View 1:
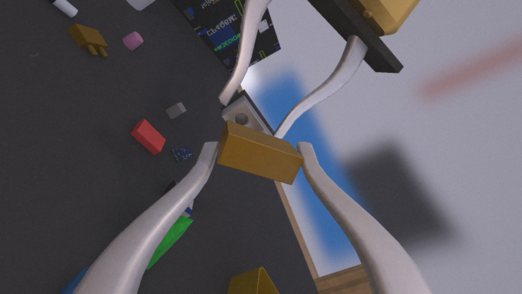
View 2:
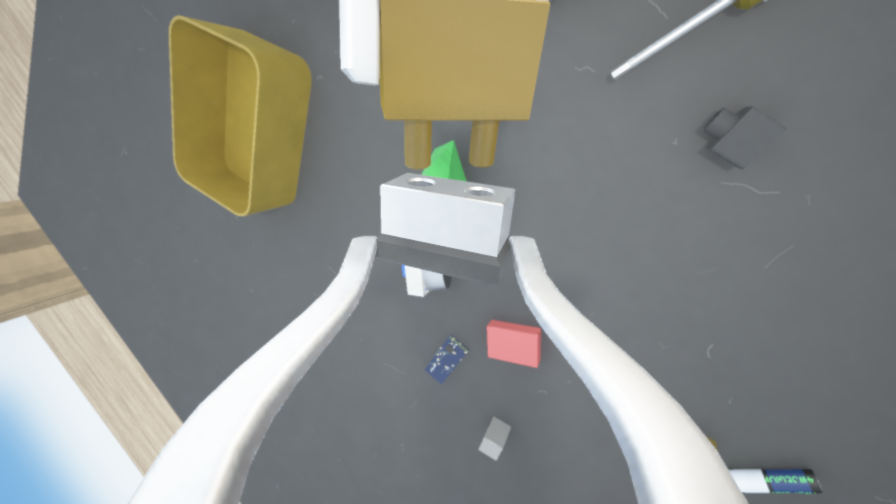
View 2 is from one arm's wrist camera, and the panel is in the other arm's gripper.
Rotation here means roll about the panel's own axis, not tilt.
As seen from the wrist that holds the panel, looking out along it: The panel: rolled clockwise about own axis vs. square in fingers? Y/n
yes

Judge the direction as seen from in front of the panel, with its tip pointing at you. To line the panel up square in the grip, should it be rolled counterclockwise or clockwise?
clockwise

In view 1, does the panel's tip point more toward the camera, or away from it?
away
